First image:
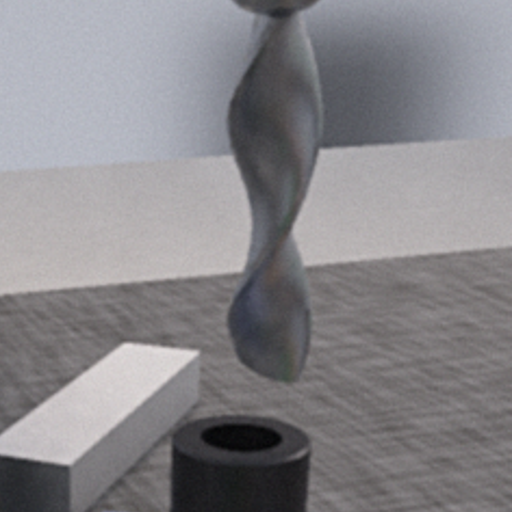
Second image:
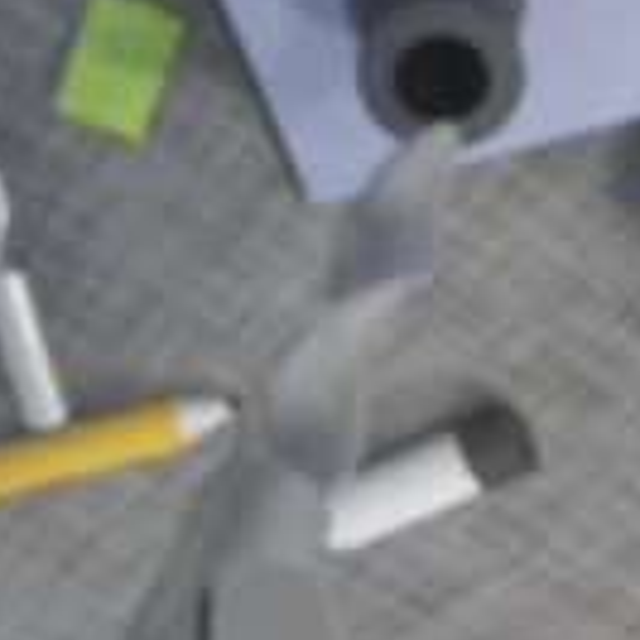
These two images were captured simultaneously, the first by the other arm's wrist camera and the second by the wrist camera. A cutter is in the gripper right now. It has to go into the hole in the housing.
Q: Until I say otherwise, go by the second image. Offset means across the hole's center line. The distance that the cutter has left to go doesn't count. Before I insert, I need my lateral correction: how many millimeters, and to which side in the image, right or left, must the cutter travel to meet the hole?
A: 1.5 mm, right
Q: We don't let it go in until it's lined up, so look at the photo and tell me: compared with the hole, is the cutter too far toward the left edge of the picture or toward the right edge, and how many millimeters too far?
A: Toward the left edge, 1.5 mm
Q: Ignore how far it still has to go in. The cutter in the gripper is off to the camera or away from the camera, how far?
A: Away from the camera, 3.7 mm.
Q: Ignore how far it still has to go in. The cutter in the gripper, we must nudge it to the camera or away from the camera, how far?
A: To the camera, 3.7 mm.
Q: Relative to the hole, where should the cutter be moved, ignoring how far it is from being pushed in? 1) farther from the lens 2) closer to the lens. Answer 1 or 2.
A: 2
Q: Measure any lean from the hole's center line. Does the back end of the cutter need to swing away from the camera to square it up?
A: No
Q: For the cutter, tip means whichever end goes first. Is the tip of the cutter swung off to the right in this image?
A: Yes.
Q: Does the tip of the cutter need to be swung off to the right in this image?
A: No.
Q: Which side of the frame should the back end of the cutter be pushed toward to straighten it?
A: Right
